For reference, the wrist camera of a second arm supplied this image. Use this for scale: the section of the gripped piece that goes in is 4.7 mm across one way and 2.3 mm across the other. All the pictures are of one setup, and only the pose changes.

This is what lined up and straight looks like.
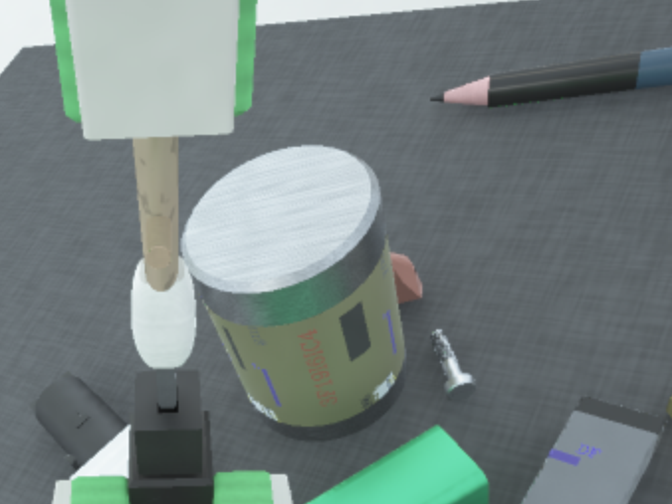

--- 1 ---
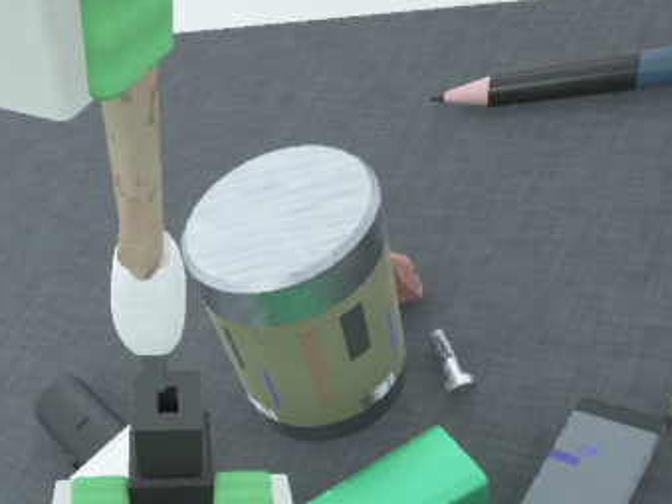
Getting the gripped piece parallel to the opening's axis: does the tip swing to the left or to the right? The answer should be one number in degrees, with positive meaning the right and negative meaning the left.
-1

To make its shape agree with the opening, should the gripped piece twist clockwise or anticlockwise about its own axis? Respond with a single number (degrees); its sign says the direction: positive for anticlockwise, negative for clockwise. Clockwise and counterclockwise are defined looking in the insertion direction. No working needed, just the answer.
2

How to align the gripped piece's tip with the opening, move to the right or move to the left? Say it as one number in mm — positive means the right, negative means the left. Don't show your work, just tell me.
1.2

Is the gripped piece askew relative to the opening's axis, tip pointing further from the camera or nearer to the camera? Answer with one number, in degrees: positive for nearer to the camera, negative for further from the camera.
-9

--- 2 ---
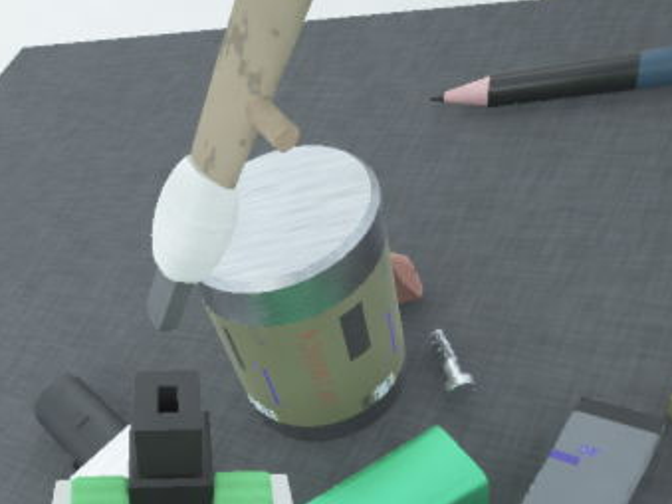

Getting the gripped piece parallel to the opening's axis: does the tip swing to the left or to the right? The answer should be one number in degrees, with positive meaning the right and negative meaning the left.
19

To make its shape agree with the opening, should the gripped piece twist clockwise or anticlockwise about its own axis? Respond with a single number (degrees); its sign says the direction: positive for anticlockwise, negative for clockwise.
-22

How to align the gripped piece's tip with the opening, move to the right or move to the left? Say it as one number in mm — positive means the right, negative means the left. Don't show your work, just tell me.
0.6

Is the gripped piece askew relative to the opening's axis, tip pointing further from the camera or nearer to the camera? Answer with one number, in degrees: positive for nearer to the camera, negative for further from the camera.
3

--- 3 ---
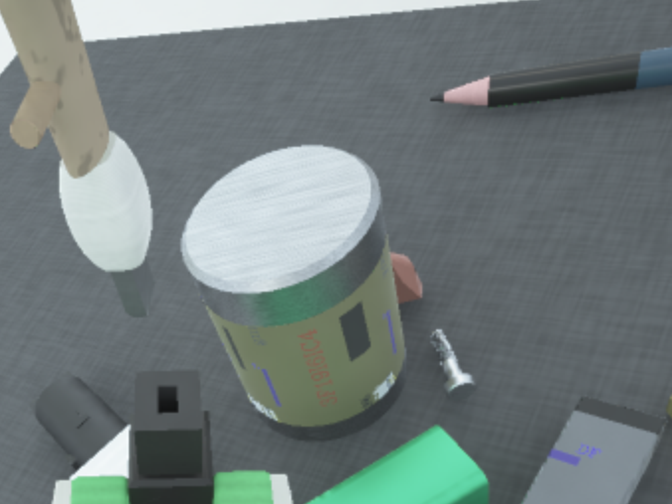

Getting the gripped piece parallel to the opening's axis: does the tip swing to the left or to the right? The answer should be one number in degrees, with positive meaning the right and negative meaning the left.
-12

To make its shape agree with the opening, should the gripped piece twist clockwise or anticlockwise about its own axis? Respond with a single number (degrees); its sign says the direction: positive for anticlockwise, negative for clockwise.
12

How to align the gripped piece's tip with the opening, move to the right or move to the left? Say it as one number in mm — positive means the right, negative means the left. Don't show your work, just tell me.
2.2

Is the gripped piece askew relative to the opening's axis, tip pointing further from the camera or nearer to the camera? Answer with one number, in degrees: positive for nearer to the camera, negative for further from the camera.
-5

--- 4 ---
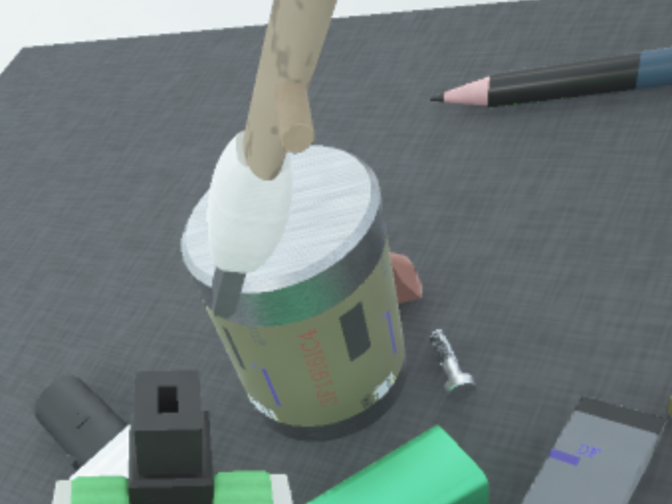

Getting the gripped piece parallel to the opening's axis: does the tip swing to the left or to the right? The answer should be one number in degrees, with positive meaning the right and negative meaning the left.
9

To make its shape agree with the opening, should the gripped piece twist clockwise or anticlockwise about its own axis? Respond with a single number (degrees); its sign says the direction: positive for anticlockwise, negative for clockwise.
0

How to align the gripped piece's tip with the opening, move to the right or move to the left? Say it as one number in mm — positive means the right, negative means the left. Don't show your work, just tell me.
-6.5

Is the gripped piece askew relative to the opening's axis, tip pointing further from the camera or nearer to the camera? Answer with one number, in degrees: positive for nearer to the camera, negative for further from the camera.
-9

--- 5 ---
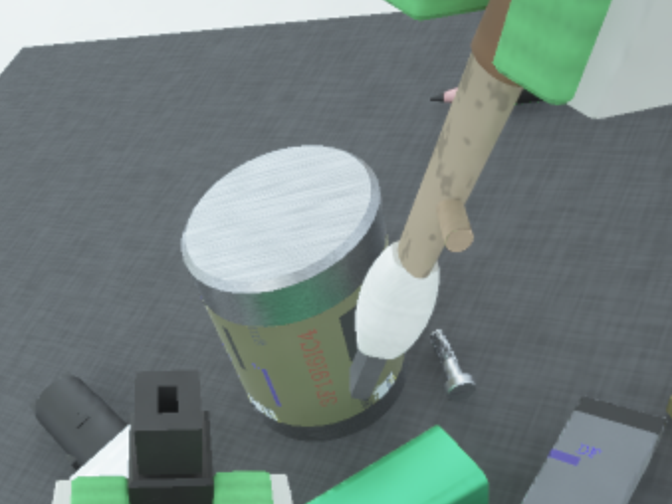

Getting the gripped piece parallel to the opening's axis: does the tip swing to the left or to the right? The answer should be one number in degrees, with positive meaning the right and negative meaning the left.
8

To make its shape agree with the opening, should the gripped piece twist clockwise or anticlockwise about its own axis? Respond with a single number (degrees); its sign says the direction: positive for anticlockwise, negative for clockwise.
7

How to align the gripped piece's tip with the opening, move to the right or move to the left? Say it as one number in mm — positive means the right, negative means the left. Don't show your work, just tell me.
-23.8

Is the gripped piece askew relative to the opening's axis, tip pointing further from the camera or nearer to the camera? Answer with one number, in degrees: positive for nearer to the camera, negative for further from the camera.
2

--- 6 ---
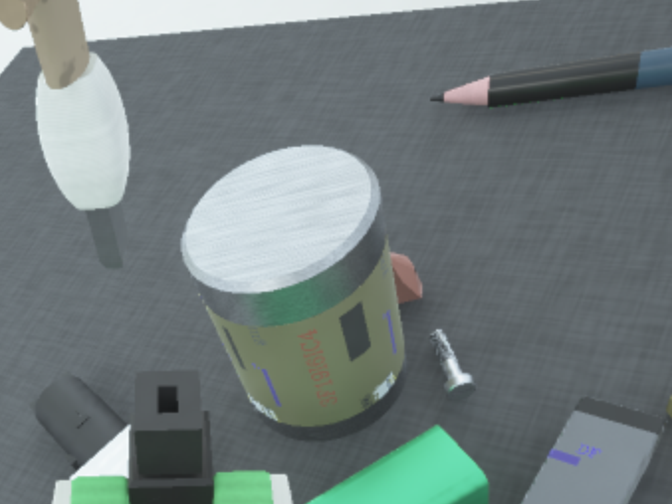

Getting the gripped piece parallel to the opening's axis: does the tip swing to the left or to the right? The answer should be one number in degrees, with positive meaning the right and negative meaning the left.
-7

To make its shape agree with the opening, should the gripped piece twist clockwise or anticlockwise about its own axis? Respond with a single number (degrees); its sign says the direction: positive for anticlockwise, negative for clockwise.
7

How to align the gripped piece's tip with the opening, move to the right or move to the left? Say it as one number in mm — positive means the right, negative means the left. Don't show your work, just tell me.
4.7

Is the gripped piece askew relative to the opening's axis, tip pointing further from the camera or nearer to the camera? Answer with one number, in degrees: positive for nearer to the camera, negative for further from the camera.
-1

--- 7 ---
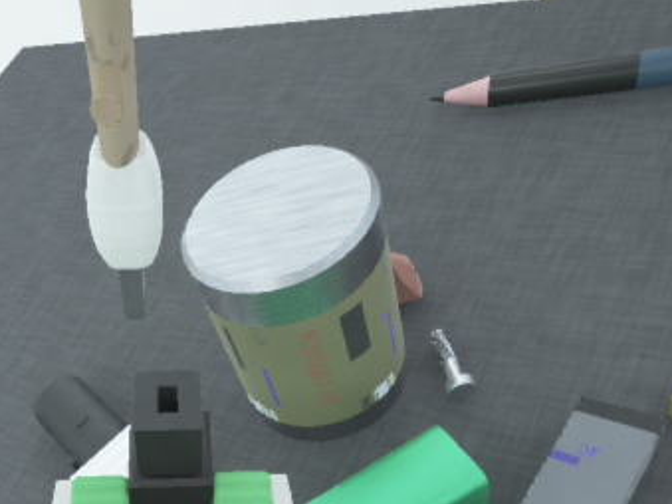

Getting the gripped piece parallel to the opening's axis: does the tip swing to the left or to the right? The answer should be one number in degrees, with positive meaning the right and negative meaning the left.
-1

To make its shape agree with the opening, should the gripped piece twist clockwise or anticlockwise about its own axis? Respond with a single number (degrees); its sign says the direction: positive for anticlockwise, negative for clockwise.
0

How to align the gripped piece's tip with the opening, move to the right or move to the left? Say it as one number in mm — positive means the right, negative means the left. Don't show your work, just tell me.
3.1

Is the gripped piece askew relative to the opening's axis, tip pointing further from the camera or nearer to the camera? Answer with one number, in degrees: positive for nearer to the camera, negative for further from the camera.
-3
